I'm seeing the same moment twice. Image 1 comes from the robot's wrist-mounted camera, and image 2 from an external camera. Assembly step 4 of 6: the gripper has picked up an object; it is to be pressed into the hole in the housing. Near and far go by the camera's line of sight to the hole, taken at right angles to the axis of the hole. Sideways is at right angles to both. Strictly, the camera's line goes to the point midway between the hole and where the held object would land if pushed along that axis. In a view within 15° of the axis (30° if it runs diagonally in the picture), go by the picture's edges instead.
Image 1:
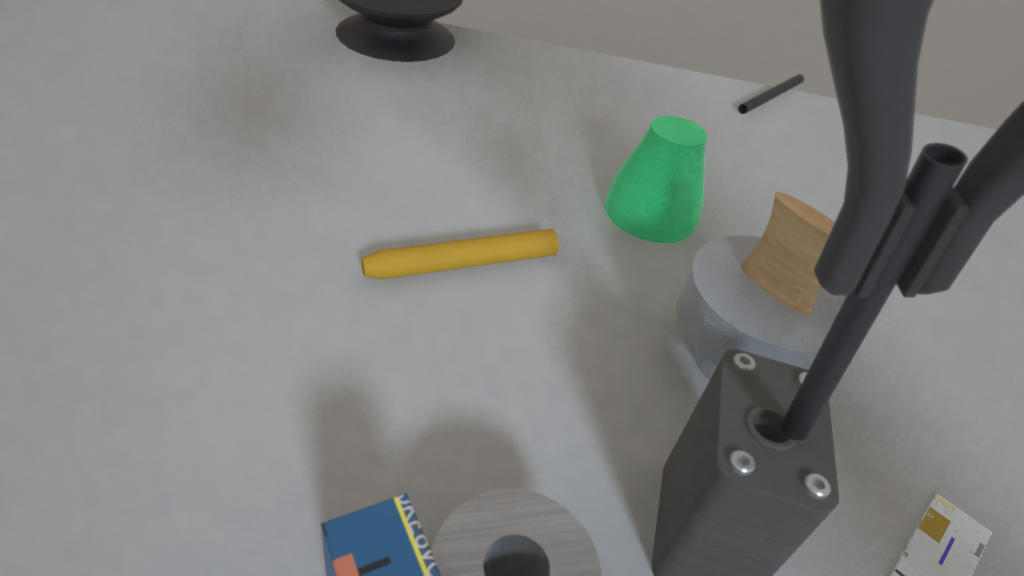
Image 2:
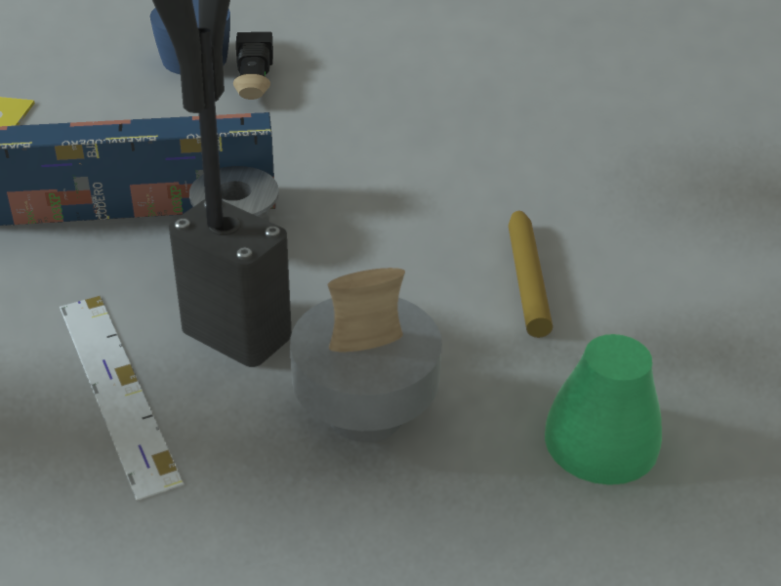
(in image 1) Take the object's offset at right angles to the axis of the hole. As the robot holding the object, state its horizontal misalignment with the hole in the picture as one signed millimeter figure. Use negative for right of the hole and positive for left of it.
-4.4 mm

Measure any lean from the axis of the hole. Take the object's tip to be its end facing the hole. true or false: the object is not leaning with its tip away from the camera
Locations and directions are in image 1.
false

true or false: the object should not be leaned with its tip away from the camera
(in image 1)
true

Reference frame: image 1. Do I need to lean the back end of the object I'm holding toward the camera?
No.

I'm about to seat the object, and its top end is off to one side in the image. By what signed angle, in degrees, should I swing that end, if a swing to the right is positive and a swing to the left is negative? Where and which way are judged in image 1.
4°

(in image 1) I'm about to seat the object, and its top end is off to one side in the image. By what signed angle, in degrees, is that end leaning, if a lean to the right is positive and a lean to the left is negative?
-4°

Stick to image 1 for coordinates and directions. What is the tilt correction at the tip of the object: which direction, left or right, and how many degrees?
Left, 4°
